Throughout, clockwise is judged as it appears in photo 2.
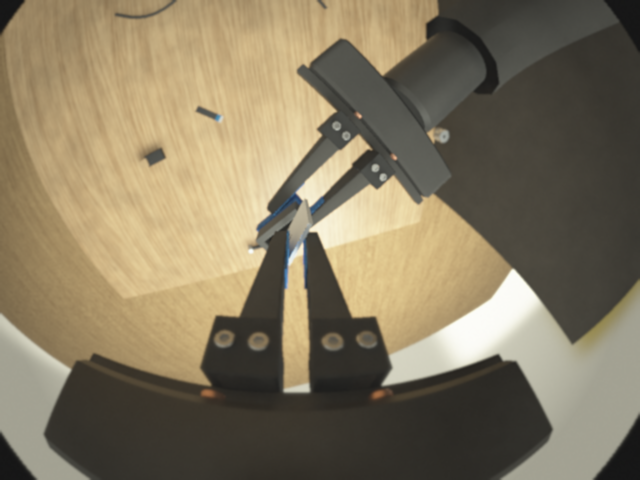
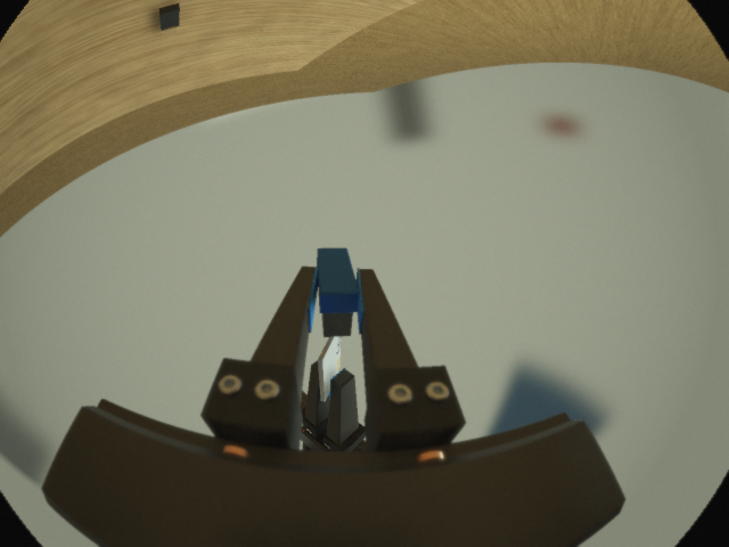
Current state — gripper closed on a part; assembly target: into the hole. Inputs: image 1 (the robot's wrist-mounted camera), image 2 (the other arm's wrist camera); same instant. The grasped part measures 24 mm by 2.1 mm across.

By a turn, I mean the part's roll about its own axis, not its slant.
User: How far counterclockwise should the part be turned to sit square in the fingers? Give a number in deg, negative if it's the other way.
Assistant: -24.5
